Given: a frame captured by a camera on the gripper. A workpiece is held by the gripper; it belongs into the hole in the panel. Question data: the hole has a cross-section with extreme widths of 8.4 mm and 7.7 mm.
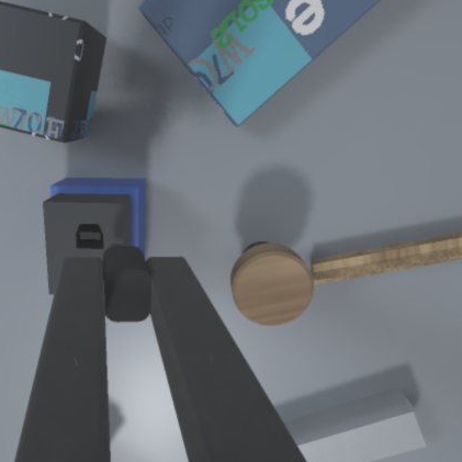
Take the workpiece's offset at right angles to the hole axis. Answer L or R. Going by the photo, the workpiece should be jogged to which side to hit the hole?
L
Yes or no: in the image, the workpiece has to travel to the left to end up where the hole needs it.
Yes
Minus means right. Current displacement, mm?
-10.8 mm
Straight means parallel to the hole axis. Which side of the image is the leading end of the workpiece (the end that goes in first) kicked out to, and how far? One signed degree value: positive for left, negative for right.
12°
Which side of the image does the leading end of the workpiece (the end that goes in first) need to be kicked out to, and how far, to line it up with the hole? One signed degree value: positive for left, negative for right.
-12°
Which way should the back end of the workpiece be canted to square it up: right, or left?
It should be canted left.
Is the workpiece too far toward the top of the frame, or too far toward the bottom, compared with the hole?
Too far toward the bottom
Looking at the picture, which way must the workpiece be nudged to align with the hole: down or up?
Up
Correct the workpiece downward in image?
No
